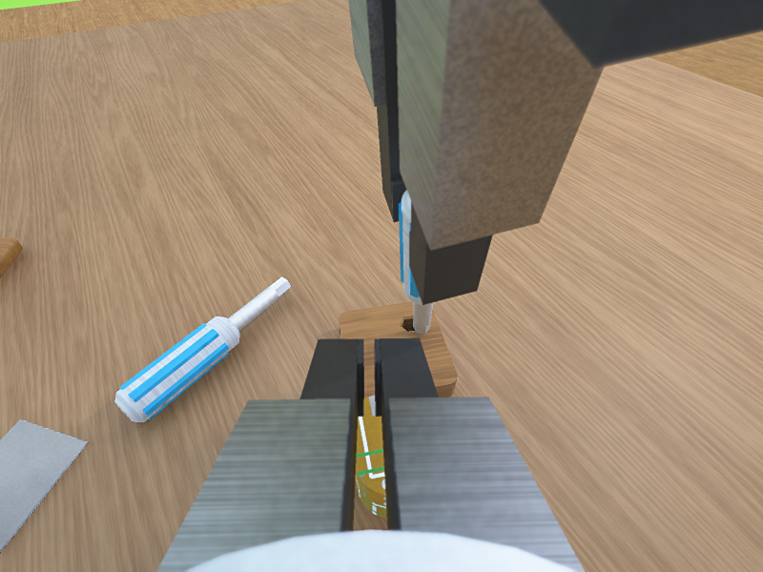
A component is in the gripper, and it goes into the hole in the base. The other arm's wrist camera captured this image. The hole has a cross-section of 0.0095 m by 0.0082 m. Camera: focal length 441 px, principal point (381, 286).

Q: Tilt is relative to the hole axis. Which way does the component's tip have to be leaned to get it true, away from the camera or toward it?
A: Toward
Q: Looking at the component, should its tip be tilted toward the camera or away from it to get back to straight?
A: toward
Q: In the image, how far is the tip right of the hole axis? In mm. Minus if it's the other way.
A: 5.8
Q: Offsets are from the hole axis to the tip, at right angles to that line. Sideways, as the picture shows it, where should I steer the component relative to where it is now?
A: Further left
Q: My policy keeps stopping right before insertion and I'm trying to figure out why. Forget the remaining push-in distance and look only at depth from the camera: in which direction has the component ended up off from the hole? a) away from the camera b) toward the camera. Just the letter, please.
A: b
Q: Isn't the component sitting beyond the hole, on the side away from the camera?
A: No
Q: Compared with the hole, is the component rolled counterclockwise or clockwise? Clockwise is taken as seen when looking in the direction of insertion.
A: clockwise
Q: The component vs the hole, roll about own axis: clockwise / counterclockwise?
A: clockwise
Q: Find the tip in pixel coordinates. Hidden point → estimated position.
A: (421, 327)
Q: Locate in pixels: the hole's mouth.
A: (410, 323)
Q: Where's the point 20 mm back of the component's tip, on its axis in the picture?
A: (422, 309)
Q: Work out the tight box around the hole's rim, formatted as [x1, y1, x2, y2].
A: [401, 317, 419, 330]
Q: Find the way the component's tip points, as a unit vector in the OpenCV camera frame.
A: [0.05, 0.49, 0.87]
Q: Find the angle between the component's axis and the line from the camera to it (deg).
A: 24°
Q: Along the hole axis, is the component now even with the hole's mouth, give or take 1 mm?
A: yes
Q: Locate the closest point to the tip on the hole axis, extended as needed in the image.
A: (410, 322)
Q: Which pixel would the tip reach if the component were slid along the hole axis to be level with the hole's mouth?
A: (421, 328)
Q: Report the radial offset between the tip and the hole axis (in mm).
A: 6.4 mm
